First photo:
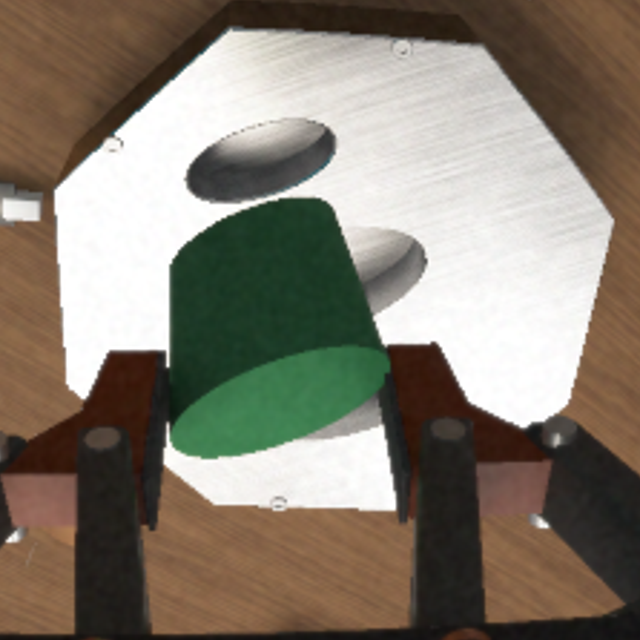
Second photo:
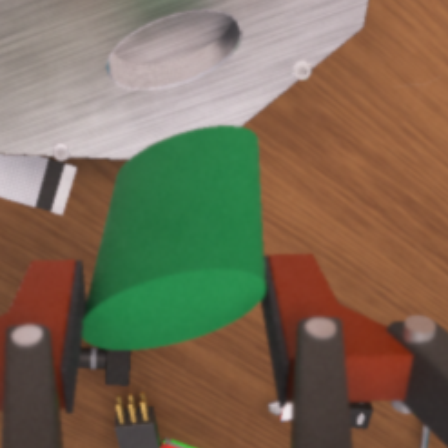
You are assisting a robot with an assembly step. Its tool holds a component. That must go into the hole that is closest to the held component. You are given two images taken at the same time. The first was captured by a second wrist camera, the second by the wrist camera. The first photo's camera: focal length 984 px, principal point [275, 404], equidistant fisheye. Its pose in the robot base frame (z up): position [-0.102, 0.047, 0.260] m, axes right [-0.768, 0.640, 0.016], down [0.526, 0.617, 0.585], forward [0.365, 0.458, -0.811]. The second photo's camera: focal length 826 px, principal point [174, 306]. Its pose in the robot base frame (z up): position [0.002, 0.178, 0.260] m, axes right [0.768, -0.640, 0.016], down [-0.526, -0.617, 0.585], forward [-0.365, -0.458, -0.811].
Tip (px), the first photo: [251, 242]
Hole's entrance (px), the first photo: [260, 162]
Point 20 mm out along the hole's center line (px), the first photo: [260, 194]
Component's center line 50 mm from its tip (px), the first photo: [275, 383]
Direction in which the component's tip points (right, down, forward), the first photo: [-0.09, -0.56, 0.82]
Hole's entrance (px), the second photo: [173, 51]
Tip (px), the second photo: [185, 162]
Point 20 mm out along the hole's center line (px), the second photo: [175, 77]
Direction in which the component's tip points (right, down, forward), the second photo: [0.06, -0.60, 0.79]
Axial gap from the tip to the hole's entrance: 57.1 mm
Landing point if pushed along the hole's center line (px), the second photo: [180, 72]
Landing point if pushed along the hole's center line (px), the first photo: [252, 139]
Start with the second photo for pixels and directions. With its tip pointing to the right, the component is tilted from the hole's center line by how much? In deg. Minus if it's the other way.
4
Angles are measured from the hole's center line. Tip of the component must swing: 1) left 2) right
1
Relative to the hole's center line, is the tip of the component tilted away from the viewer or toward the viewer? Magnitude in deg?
Toward, 1 degree
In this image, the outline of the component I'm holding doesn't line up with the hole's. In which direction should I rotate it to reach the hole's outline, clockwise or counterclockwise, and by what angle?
Clockwise, 3°.
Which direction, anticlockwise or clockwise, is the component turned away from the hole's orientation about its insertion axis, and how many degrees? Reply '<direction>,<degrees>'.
anticlockwise,3
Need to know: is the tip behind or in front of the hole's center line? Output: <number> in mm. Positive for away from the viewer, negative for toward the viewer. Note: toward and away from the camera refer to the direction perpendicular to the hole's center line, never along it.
6.1
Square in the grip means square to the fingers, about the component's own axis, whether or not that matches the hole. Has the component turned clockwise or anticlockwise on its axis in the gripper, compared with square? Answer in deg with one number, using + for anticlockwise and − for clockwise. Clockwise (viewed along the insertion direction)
21
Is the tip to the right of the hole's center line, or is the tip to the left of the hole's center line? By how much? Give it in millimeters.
Right, 1.4 mm
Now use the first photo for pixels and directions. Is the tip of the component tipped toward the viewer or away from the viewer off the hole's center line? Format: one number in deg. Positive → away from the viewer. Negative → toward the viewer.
1
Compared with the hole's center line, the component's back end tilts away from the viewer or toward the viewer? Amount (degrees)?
Toward, 1 degree
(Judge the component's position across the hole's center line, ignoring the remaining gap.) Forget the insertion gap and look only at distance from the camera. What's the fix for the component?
Move it away from the camera.
